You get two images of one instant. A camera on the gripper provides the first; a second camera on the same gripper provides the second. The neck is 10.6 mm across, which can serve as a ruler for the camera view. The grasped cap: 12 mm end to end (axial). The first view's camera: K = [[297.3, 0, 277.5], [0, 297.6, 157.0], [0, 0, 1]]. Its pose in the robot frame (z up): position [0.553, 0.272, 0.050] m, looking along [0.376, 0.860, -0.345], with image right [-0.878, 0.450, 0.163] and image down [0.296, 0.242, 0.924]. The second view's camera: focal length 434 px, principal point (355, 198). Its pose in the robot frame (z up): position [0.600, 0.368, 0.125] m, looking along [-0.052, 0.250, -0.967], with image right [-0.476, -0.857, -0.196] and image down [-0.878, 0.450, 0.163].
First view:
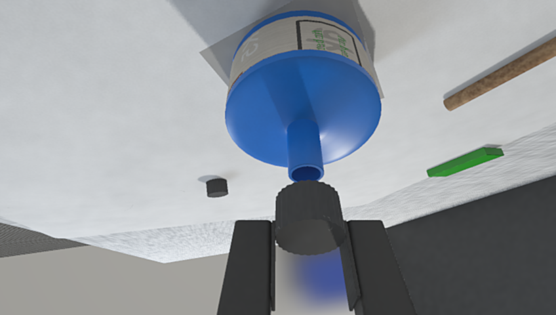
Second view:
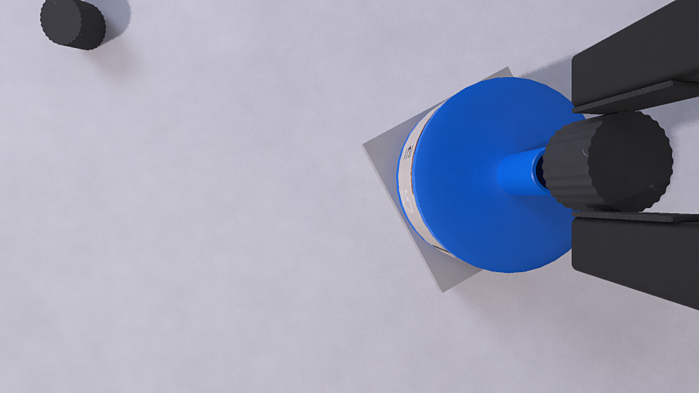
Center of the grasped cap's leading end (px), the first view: (307, 200)
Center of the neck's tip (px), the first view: (306, 174)
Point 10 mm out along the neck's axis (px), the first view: (308, 205)
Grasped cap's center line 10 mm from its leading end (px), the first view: (309, 233)
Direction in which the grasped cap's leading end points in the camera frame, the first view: [0.00, -0.71, 0.70]
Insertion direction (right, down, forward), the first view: [-0.01, -0.79, 0.61]
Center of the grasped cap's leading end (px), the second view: (581, 166)
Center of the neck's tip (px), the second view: (555, 170)
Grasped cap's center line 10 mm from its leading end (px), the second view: (623, 162)
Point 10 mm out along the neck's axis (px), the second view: (584, 167)
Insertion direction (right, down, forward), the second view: [-0.10, -0.01, 1.00]
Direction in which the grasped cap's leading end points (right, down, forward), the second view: [-0.22, 0.00, 0.97]
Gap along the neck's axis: 8.7 mm
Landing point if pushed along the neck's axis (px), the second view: (556, 169)
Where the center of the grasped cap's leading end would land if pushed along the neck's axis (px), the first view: (305, 174)

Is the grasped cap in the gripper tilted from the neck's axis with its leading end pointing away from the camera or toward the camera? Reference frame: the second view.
Toward

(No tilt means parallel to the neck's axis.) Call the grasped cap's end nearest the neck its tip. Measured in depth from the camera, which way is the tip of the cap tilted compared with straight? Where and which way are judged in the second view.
Toward the camera

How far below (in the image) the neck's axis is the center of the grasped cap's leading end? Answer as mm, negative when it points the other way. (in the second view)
-0.3

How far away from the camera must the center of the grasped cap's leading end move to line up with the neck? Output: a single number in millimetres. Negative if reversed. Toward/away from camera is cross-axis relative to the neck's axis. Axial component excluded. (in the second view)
-0.3

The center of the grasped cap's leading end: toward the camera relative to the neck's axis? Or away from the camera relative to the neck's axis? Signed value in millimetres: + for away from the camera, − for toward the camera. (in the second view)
0.3
